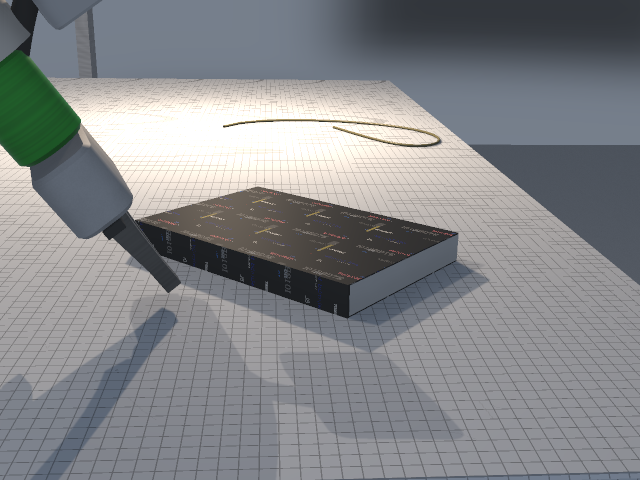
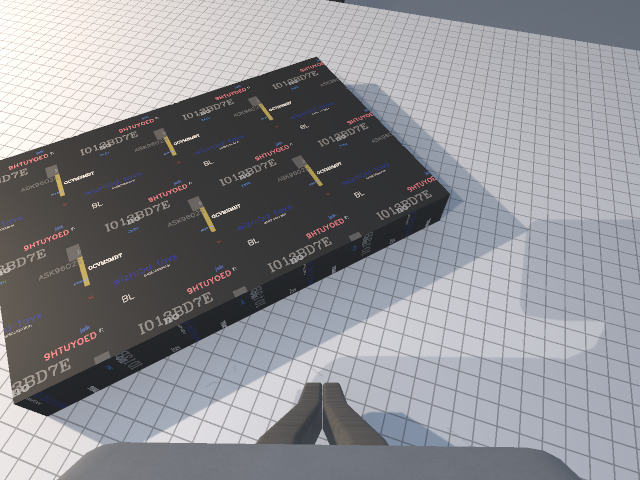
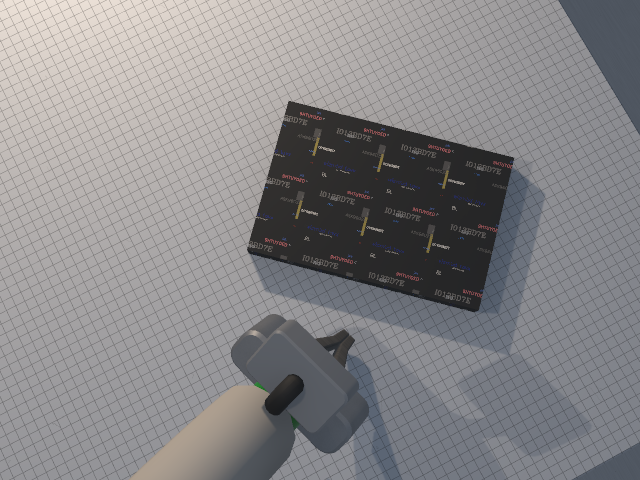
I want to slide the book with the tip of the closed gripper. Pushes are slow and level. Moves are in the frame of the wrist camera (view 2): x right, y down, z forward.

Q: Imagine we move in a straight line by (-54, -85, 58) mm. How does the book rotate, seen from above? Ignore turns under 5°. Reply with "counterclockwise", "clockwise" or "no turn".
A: no turn

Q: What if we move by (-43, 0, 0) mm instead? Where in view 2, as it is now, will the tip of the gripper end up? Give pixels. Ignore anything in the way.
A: (214, 396)

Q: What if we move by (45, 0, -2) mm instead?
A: (437, 397)

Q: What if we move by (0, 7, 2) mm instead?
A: (322, 412)

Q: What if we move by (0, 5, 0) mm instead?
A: (322, 408)
